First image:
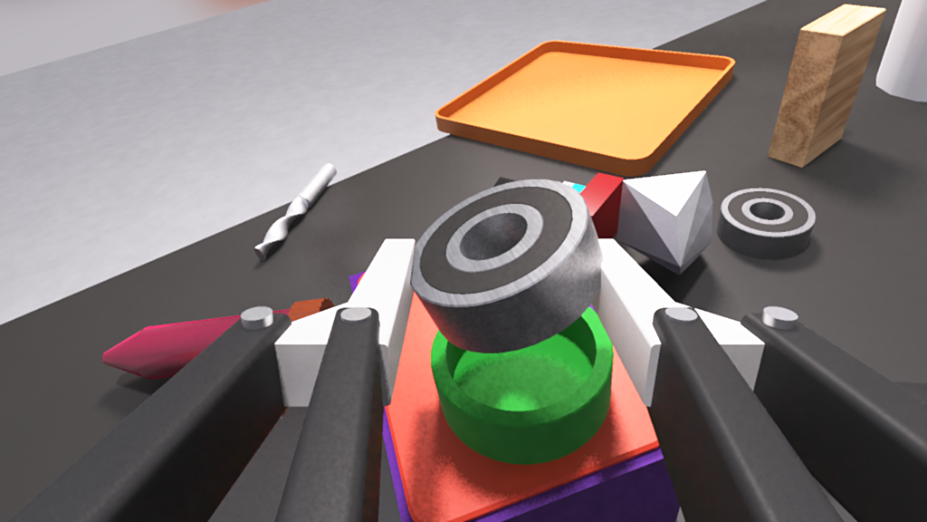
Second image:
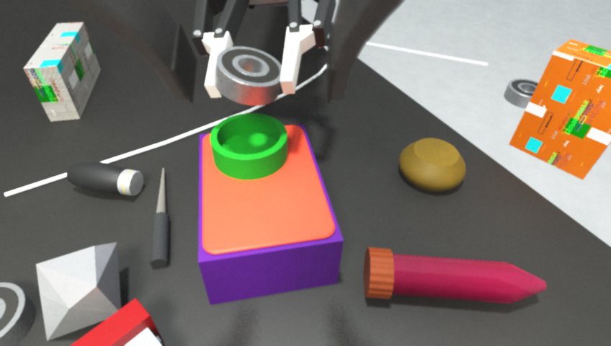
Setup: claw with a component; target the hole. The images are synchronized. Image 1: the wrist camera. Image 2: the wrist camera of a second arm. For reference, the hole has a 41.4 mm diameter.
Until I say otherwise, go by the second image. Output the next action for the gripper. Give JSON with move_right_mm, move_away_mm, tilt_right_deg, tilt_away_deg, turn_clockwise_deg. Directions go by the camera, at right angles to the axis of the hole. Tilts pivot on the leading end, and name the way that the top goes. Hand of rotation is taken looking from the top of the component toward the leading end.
{"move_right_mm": -1.6, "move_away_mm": -8.3, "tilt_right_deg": -14, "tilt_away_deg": 6, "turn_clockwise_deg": 0}
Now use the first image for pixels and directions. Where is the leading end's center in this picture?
(515, 282)
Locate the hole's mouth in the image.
(519, 346)
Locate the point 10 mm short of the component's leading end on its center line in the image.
(499, 249)
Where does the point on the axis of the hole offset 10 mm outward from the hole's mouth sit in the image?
(516, 321)
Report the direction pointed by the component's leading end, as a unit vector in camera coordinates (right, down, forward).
[0.39, 0.73, 0.56]
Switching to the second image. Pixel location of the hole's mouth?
(248, 134)
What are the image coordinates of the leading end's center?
(246, 84)
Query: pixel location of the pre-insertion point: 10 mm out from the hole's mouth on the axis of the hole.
(247, 121)
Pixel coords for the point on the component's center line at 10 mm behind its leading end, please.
(249, 70)
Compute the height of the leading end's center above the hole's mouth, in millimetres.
31.6
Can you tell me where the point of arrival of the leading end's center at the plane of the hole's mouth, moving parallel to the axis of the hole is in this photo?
(250, 126)
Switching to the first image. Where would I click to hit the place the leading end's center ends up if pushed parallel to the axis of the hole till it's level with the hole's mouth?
(524, 370)
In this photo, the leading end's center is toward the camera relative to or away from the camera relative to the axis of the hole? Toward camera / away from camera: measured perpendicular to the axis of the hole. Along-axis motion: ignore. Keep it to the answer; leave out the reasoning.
toward
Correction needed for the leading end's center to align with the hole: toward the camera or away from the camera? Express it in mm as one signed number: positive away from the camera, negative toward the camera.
8.4
